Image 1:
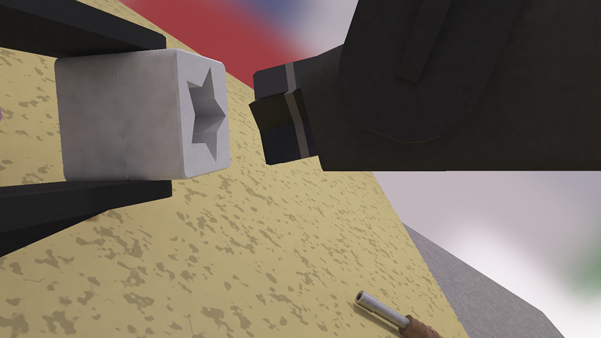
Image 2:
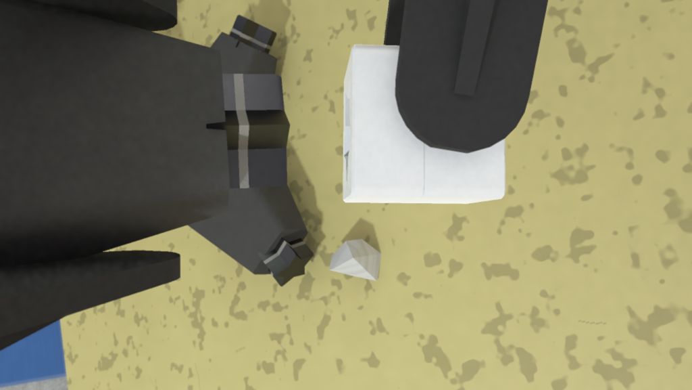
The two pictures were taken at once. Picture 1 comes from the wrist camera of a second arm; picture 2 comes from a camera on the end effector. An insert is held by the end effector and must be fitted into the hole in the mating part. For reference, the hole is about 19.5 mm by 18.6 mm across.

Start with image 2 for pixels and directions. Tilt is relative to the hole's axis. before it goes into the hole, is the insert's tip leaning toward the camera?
no

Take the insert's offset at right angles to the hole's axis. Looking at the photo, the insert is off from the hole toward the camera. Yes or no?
No

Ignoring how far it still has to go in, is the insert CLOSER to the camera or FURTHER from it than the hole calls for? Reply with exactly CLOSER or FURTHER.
FURTHER

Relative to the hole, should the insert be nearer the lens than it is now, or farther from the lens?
Nearer

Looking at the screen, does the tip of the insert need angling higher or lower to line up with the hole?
Lower

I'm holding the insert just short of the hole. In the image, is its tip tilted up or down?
Up

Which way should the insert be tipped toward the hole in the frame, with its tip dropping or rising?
dropping
